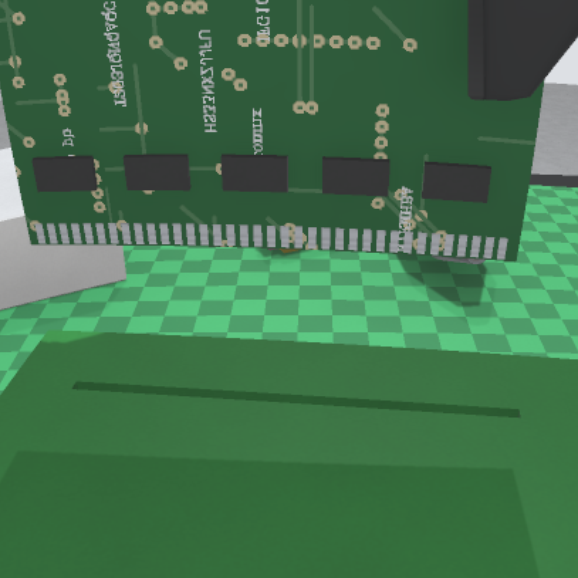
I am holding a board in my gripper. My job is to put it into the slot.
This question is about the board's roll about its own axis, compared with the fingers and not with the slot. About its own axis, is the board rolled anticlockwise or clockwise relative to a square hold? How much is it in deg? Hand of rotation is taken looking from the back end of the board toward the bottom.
13° anticlockwise

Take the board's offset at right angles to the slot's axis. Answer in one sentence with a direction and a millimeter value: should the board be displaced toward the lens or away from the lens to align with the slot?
It should be displaced 2 mm toward the lens.

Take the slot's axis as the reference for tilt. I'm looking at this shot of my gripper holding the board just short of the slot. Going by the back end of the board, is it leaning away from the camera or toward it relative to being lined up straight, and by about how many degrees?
Toward the camera, 7°

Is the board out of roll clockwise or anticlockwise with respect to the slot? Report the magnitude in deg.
3° anticlockwise
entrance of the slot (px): (289, 398)
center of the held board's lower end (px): (267, 246)
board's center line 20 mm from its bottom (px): (263, 121)
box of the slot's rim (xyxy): [75, 381, 516, 417]
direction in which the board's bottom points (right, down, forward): [0.02, 0.74, 0.67]
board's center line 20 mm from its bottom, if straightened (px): (262, 116)
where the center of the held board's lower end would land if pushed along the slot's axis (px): (271, 391)
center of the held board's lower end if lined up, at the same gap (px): (287, 252)
